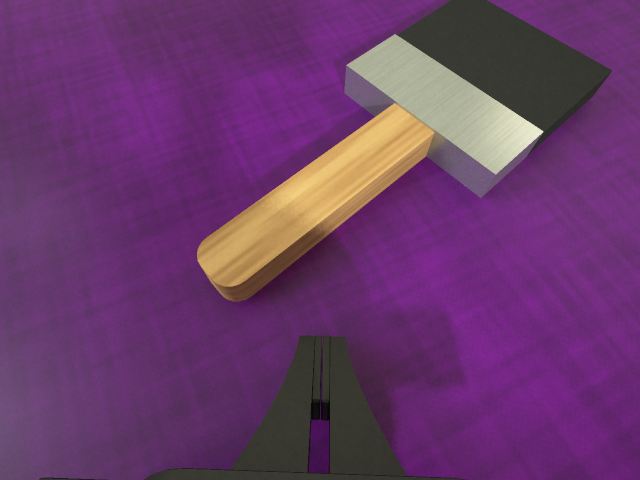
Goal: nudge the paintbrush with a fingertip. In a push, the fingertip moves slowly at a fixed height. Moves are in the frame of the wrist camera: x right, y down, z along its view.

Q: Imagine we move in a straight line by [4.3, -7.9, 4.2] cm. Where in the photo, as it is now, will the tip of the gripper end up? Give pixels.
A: [437, 100]

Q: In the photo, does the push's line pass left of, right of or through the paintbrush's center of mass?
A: Through it

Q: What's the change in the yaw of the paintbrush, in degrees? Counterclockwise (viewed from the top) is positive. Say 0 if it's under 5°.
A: 0
